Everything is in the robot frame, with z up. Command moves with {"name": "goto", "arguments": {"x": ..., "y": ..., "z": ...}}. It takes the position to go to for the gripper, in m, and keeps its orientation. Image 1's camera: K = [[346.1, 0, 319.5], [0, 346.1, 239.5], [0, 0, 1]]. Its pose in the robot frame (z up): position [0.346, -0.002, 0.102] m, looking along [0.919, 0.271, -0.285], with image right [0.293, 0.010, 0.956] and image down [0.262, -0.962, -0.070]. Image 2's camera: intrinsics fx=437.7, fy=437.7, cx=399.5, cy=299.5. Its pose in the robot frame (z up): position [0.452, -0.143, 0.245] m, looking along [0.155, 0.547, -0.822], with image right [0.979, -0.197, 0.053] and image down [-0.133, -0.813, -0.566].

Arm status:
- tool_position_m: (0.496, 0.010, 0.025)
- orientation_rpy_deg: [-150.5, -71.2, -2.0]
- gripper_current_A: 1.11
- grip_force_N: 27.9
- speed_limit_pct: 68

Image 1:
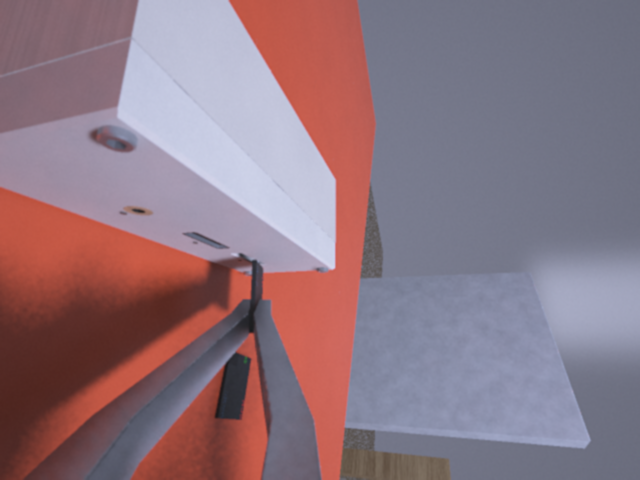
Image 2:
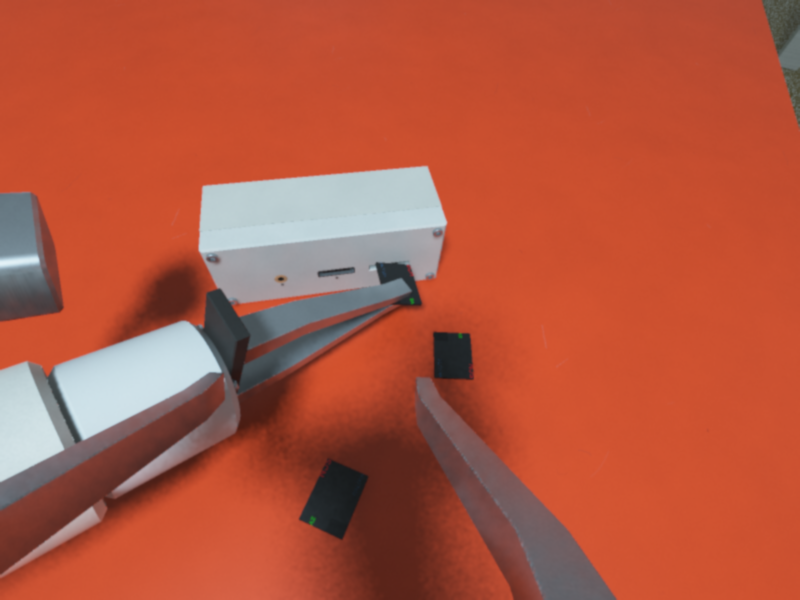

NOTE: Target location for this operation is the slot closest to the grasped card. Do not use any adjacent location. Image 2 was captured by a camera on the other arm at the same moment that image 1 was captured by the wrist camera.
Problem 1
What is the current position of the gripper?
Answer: (0.496, 0.010, 0.025)
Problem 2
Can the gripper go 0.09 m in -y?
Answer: {"name": "goto", "arguments": {"x": 0.496, "y": -0.080, "z": 0.025}}
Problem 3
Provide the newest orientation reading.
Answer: [-150.5, -71.2, -2.0]
